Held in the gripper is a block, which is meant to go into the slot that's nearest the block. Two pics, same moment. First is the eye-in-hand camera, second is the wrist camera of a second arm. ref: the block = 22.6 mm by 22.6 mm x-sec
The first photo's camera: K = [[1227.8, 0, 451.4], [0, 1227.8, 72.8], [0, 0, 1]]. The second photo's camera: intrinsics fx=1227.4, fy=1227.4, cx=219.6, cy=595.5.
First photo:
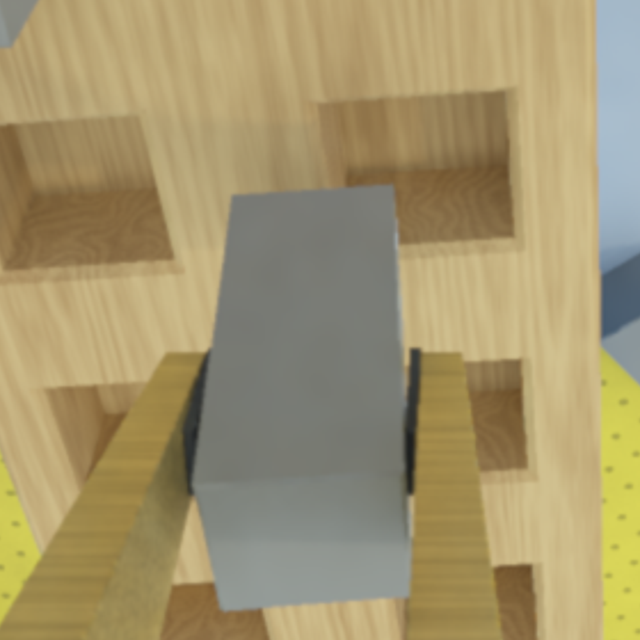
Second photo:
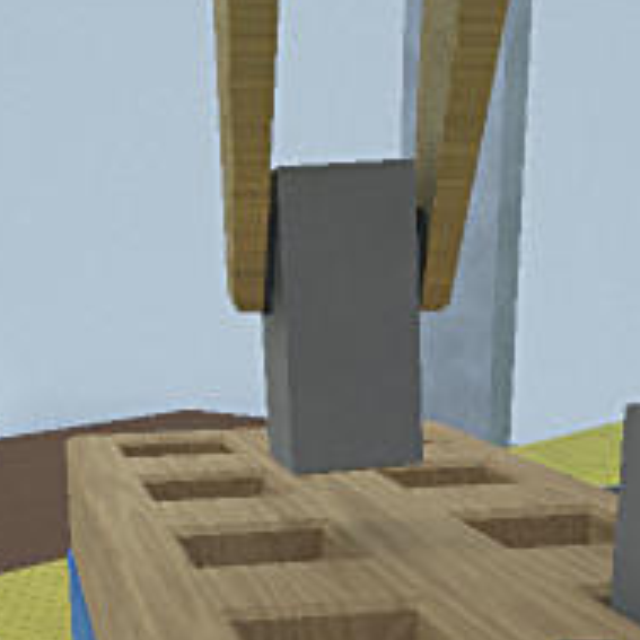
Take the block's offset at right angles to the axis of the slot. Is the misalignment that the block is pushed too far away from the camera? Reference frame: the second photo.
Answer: Yes
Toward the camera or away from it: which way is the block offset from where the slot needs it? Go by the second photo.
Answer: Away
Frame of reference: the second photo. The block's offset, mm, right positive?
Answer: 14 mm
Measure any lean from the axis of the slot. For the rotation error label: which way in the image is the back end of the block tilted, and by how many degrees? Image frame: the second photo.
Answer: Left, 3°
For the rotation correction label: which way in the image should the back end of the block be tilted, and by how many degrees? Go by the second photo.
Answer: Right, 3°
